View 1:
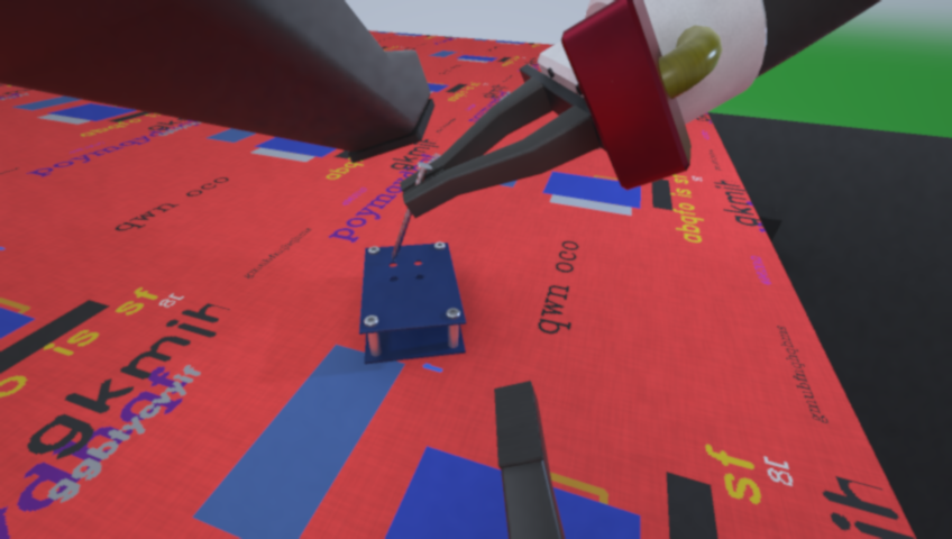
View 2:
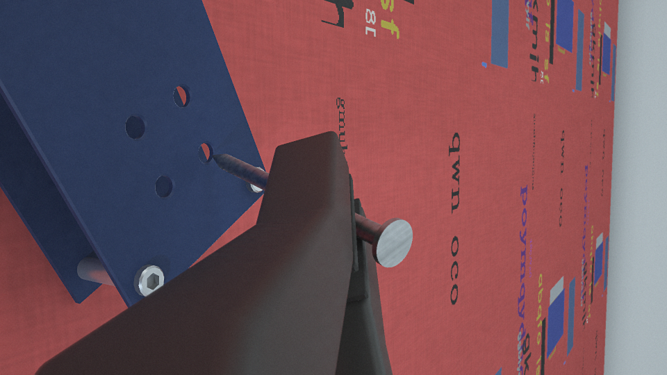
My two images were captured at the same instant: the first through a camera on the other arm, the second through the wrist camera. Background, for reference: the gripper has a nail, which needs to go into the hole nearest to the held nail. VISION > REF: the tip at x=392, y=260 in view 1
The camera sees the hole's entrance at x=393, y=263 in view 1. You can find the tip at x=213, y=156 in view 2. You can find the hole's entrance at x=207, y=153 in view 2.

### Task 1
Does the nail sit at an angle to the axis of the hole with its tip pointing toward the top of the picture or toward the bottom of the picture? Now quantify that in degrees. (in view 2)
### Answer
Up, 13°

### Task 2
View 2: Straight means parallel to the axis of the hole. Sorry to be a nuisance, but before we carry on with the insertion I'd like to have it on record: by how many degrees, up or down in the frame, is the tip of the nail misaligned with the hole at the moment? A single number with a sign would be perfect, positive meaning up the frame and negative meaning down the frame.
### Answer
+13°

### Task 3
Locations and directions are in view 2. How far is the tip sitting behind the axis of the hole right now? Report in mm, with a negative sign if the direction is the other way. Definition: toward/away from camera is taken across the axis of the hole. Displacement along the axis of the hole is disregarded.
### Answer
0.4

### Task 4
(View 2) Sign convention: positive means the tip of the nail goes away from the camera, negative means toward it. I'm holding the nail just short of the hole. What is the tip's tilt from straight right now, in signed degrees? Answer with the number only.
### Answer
17

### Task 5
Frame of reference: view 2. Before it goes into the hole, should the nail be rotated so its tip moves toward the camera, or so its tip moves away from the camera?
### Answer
It should be rotated so its tip moves toward the camera.
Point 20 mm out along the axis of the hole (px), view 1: x=389, y=232
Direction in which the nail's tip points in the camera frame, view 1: [-0.37, 0.81, 0.45]
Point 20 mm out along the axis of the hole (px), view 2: x=277, y=154
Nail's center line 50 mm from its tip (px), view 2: x=363, y=228
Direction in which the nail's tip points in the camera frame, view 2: [-0.63, -0.27, 0.73]
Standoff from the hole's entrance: 1.5 mm
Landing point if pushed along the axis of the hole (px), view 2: x=208, y=155
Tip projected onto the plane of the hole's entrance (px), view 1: x=393, y=263
